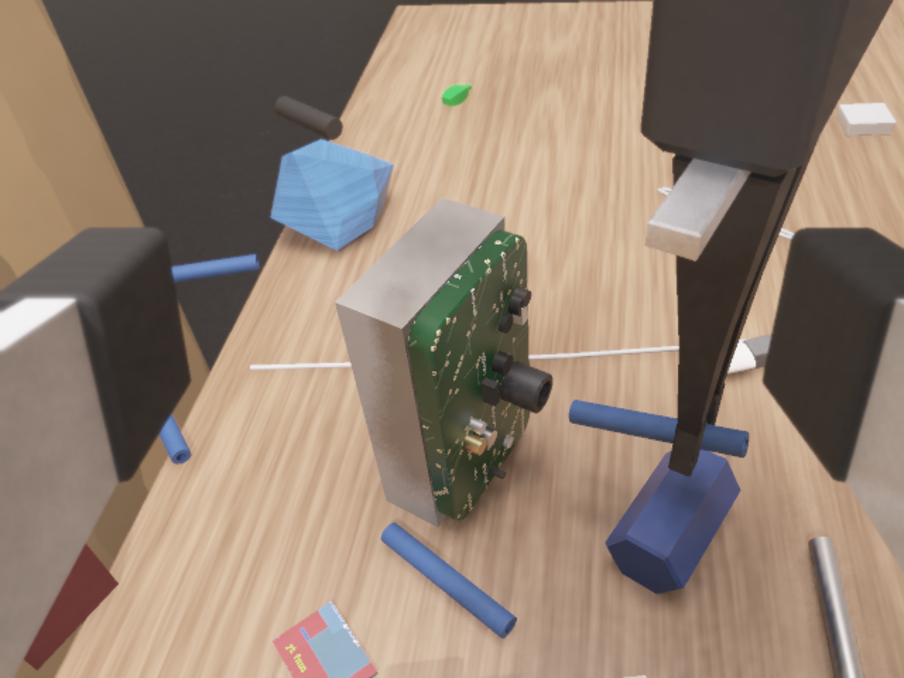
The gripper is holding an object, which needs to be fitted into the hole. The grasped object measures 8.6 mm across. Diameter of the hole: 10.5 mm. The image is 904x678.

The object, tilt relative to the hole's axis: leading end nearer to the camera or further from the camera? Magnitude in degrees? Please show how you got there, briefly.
If it were straight, the object would be seen about 75° from end-on
It's seen about 68° from end-on
Its tail end leans 75 - 68 = 7° nearer to the camera, so its leading end points further from the camera
Answer: further, 7°

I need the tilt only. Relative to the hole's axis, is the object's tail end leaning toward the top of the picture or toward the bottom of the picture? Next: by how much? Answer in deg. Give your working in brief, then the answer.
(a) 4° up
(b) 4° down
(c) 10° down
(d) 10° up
Leading end at (573, 411)
50 mm back along its center line: (716, 439)
If it were straight, that would be at (711, 467)
The difference has a component of 27.8 px toward the top of the picture
At about 3.06 px/mm, that's 27.8 / 3.06 = 9.1 mm
Its tail end leans asin(9.1 / 50) = 10° that way, so its leading end points toward the bottom of the picture
Answer: d

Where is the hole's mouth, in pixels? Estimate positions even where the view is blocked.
(543, 394)

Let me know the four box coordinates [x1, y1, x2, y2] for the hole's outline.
[537, 380, 550, 407]

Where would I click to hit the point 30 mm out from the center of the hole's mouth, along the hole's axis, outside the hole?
(620, 425)

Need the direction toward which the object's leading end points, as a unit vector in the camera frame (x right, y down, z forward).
[-0.84, -0.13, 0.52]

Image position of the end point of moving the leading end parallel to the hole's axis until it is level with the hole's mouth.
(541, 398)
